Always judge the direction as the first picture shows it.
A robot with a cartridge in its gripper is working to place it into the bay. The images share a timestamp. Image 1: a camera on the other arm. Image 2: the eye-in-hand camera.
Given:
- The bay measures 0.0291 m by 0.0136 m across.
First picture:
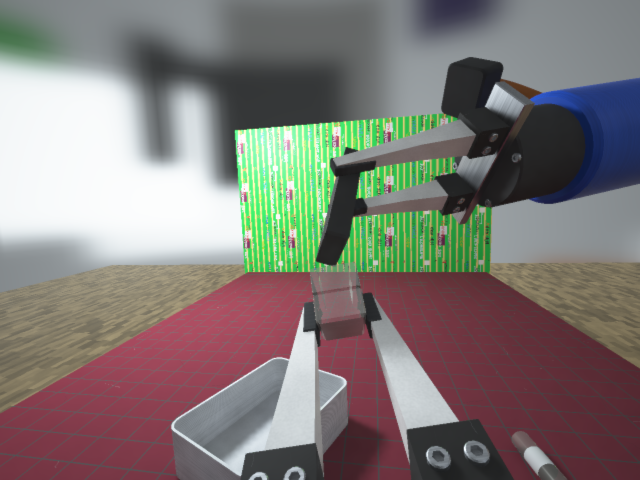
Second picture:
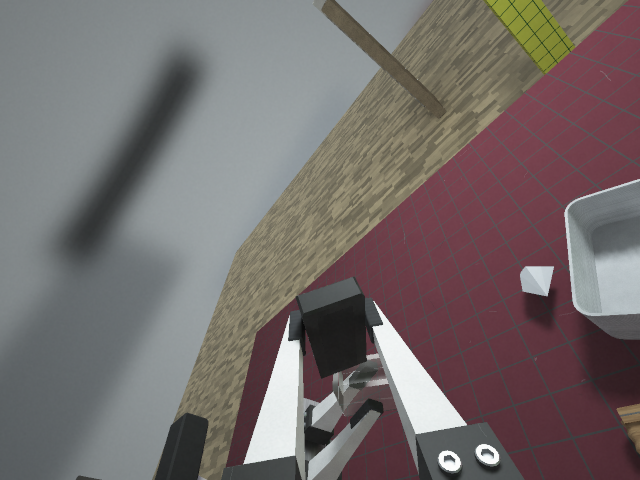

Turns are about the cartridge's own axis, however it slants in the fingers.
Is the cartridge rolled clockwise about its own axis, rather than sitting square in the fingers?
Yes
